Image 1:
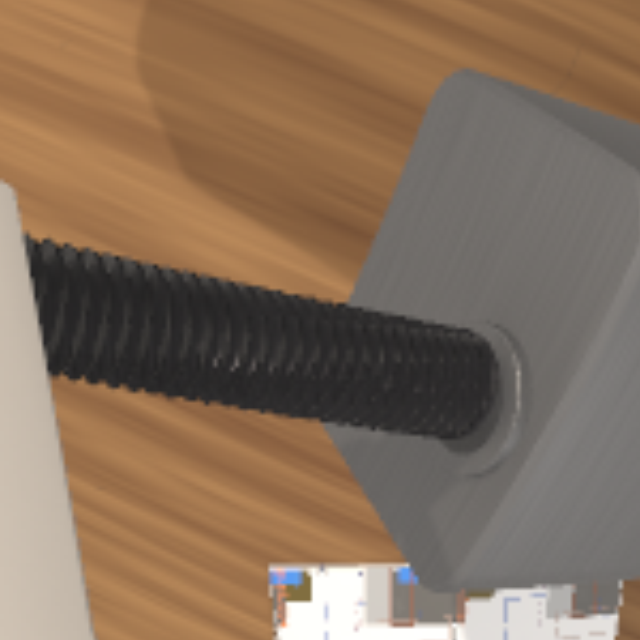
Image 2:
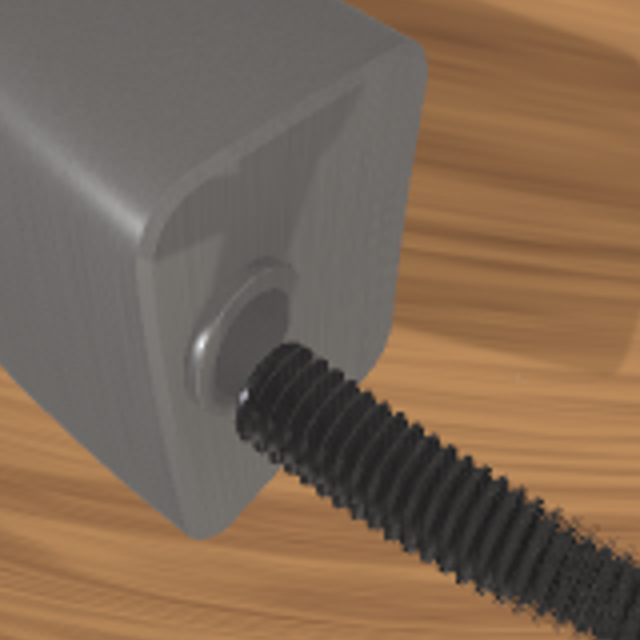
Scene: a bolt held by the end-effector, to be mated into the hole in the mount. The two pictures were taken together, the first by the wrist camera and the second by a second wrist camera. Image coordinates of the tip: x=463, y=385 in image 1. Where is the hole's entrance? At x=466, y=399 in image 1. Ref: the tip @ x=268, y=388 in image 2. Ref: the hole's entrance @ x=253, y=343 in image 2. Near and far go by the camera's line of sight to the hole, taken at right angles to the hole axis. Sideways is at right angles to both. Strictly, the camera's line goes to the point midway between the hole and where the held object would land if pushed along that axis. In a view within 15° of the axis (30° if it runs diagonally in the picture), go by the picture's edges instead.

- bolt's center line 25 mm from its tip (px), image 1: x=355, y=367
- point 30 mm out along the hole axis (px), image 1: x=336, y=385
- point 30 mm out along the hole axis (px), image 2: x=400, y=440
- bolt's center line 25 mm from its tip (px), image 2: x=391, y=474
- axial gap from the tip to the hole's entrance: 0.0054 m
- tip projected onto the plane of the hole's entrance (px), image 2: x=243, y=371
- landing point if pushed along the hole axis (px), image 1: x=485, y=387

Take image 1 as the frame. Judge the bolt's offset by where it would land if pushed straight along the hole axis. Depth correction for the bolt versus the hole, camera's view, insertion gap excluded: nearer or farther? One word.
farther

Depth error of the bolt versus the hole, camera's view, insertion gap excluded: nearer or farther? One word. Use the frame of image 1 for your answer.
nearer

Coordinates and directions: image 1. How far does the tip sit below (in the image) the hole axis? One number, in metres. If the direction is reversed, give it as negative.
-0.0024

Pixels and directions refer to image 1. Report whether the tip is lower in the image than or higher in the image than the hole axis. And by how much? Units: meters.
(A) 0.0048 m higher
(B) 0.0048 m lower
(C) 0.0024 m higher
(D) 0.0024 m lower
C

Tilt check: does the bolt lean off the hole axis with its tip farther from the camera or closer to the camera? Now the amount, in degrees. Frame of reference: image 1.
1° farther

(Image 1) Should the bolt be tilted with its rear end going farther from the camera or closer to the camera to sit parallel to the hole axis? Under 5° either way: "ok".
ok

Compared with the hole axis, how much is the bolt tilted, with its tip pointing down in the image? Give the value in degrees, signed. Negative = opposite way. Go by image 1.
2
